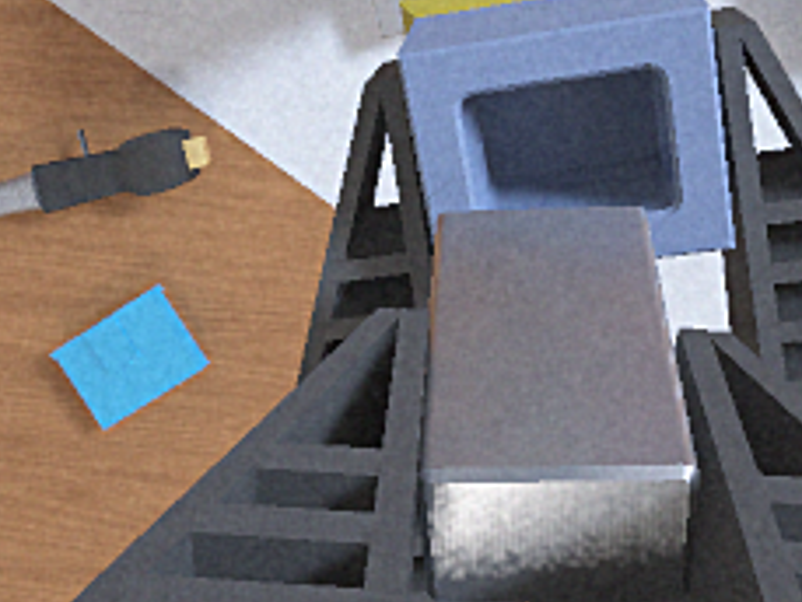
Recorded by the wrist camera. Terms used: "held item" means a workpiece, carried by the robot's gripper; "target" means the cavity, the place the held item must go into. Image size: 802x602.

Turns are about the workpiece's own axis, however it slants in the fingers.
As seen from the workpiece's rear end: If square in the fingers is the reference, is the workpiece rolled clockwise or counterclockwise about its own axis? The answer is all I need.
Counterclockwise

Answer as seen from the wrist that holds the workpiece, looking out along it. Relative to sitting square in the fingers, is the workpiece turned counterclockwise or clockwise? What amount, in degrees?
Counterclockwise, 7°
